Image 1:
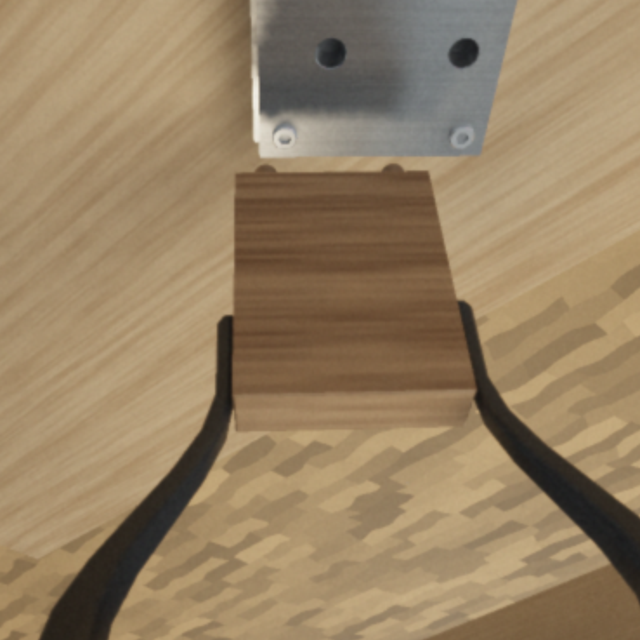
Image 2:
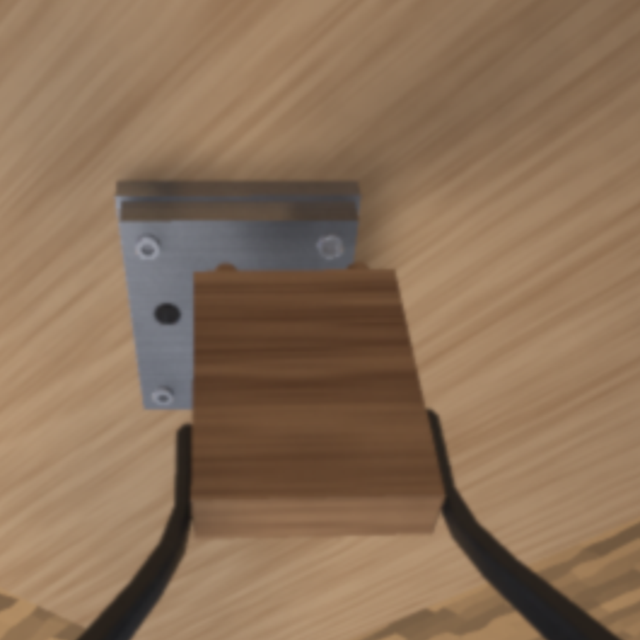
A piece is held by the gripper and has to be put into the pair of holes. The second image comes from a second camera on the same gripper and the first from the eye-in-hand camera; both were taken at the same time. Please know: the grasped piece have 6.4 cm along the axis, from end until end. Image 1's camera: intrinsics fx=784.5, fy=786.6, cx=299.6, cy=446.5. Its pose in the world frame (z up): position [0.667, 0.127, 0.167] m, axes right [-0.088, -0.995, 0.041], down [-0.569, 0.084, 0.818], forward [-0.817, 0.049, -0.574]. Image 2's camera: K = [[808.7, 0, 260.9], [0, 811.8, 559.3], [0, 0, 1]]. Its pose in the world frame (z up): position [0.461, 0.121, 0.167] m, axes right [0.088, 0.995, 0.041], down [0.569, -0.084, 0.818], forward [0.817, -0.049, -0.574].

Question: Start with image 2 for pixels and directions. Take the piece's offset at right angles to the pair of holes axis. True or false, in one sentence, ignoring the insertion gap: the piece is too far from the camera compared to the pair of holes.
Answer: False, it is not too far from the camera.
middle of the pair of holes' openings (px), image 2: (225, 314)
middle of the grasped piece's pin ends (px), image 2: (291, 270)
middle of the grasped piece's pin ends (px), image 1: (329, 172)
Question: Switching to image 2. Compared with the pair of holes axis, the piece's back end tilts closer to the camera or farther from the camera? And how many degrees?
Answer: 0°
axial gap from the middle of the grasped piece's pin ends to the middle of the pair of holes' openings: 11 mm
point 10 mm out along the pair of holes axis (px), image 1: (403, 81)
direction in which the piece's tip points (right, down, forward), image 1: [-0.04, -0.82, 0.57]
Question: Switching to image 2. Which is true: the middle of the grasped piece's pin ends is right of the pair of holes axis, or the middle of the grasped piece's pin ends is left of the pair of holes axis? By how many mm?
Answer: 15 mm right
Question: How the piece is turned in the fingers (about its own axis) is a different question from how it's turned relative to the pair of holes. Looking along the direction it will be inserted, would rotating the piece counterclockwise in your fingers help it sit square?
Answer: Yes
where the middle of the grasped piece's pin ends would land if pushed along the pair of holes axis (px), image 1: (325, 140)
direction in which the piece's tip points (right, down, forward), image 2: [-0.04, -0.82, 0.57]
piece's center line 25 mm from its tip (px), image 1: (337, 252)
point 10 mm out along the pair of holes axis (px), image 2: (226, 342)
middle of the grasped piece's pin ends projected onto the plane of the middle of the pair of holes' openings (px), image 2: (288, 238)
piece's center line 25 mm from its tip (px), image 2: (299, 353)
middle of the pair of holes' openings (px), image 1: (397, 53)
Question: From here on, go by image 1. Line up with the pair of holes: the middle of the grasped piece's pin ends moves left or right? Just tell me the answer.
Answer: right
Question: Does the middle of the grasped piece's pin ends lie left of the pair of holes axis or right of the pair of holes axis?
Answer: left
